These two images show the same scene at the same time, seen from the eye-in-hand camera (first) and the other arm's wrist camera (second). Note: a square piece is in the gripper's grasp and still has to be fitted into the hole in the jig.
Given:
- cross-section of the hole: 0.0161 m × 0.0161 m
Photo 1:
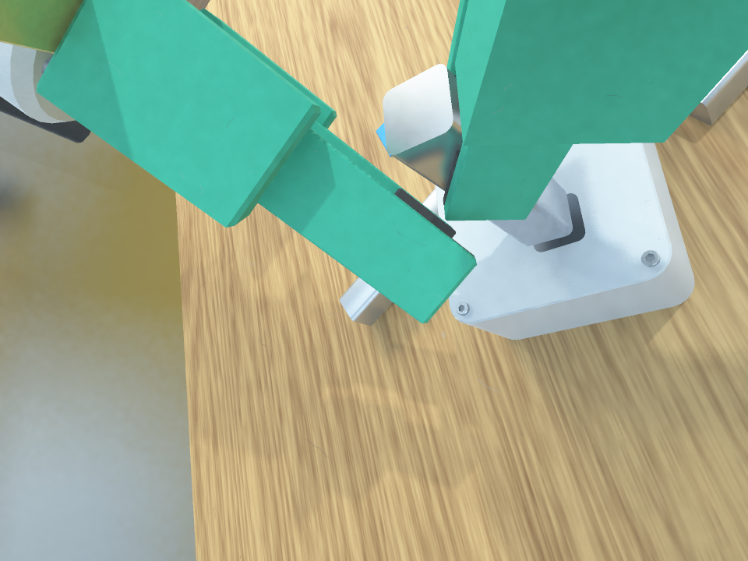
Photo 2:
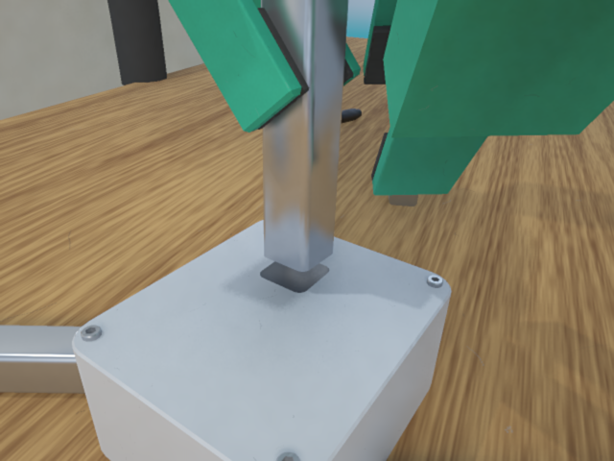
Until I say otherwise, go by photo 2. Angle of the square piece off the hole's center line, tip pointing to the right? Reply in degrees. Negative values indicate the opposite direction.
0

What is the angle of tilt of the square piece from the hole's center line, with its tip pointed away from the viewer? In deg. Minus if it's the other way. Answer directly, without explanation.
-3

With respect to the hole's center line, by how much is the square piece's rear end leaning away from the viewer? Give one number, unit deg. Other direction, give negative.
3
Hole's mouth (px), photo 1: (555, 222)
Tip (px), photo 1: (543, 217)
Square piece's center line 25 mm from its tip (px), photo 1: (510, 189)
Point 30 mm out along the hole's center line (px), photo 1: (514, 187)
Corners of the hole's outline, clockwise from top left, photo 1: (526, 208), (576, 190), (587, 238), (535, 254)
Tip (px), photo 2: (298, 253)
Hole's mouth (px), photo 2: (294, 271)
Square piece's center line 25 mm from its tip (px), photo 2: (300, 169)
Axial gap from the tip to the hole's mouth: 6.7 mm
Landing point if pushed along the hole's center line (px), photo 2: (298, 272)
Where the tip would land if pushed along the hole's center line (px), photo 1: (552, 224)
